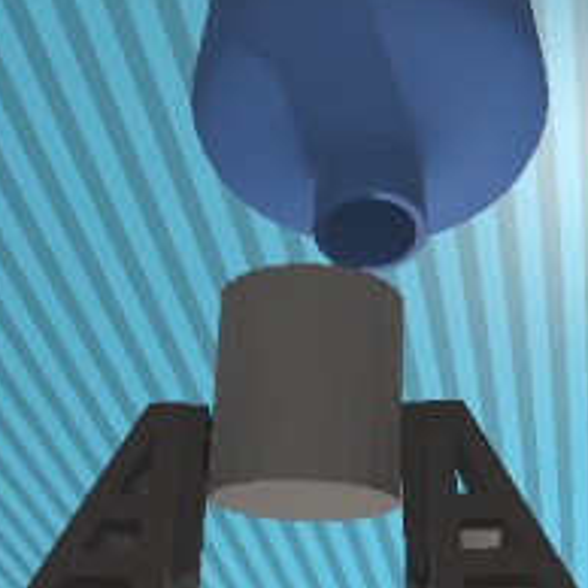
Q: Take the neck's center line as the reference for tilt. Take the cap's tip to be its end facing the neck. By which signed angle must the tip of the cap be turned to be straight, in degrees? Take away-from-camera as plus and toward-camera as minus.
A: +21°
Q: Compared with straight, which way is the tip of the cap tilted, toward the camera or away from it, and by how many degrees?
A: Toward the camera, 21°
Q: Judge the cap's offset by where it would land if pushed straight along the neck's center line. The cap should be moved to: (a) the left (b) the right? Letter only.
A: b
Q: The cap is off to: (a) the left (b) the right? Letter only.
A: a
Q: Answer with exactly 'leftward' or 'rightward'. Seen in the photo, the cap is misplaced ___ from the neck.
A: leftward
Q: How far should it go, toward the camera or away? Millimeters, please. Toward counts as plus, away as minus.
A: +4.1 mm
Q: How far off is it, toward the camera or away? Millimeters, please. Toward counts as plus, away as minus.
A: -4.1 mm
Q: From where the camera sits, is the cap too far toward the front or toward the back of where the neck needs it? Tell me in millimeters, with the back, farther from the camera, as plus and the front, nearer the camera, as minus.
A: +4.1 mm
